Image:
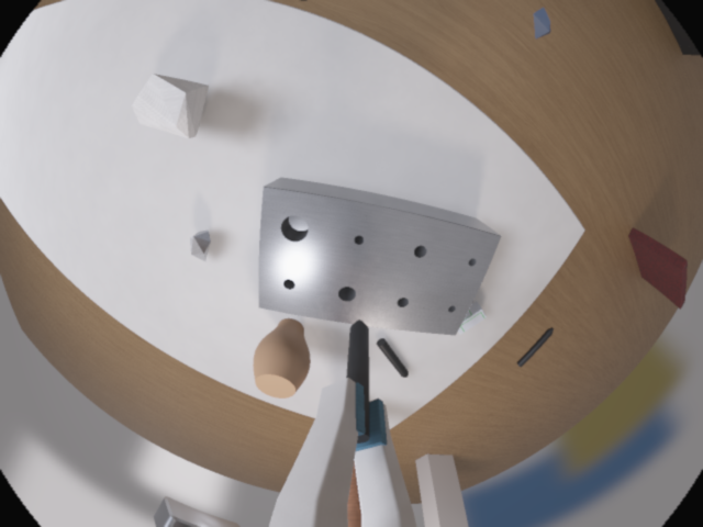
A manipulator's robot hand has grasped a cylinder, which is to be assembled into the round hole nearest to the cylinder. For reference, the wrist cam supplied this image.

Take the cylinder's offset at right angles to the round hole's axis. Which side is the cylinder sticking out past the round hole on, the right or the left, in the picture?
right
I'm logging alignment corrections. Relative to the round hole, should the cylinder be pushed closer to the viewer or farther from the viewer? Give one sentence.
It should be pushed farther from the viewer.
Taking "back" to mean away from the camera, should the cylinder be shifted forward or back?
back
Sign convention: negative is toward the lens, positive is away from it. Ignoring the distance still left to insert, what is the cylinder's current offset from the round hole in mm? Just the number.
-6.7
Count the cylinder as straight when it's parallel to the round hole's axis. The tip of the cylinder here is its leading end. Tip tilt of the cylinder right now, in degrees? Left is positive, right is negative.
-3°
